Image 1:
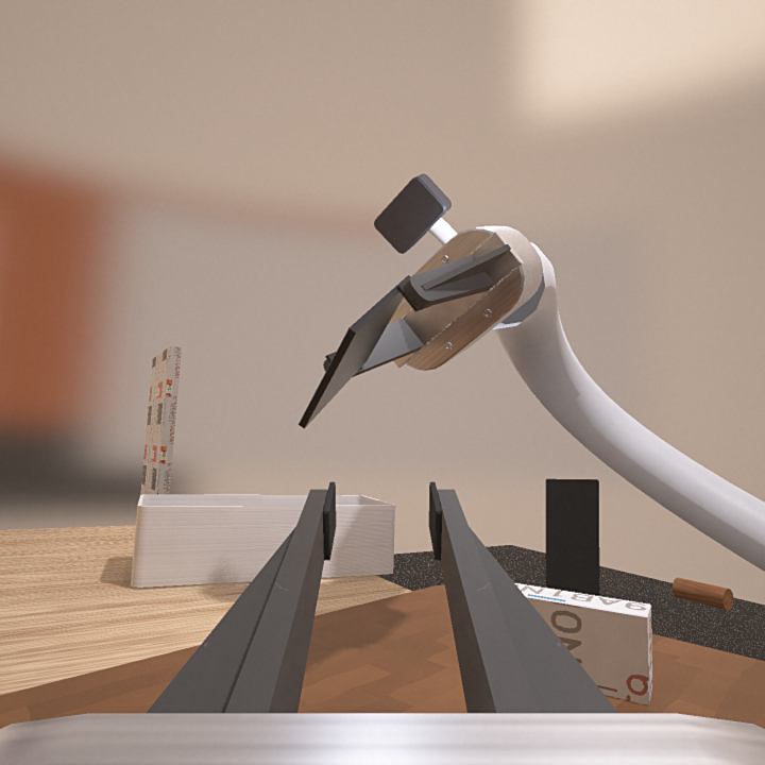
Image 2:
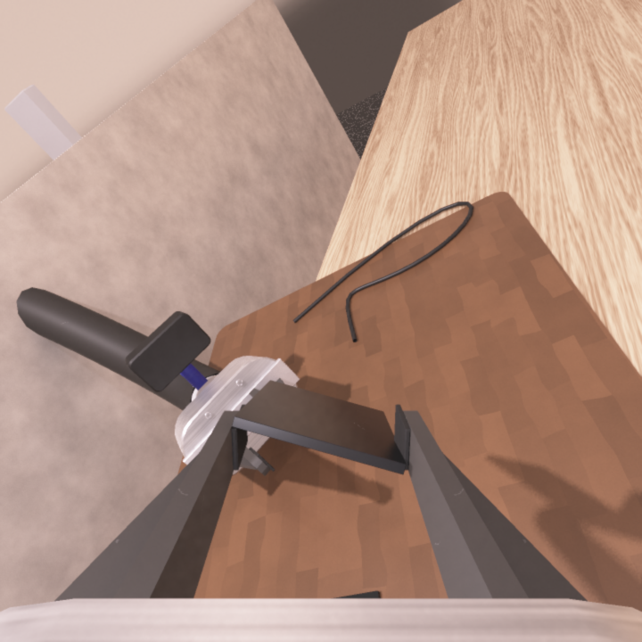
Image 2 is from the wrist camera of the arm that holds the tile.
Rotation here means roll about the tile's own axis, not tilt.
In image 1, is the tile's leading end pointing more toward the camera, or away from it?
Toward

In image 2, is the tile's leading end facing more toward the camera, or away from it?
Away

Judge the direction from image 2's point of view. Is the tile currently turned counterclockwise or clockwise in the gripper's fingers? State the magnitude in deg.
15.2° clockwise

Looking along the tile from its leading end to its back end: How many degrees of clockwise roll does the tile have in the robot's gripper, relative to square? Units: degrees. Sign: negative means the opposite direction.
-15.2
